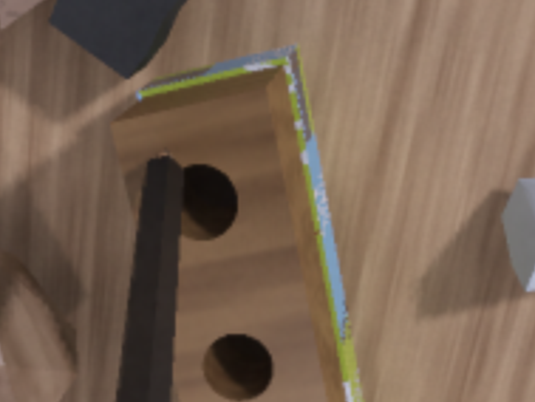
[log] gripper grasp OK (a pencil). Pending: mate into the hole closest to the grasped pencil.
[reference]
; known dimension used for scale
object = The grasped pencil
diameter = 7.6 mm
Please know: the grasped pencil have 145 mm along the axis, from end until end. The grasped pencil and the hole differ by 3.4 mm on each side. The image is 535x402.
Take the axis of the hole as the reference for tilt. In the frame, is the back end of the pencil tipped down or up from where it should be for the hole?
down
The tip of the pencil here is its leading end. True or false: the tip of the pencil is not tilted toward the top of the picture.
False
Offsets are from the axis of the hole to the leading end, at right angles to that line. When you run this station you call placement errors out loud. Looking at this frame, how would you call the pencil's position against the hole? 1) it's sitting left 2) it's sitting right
1
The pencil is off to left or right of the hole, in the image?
Left
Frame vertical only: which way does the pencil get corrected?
Toward the bottom
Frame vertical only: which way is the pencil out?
Toward the top
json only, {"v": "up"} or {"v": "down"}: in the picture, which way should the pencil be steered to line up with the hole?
{"v": "down"}
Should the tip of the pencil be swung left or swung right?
It should be swung right.
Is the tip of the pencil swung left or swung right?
It's swung left.
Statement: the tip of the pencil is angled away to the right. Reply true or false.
false
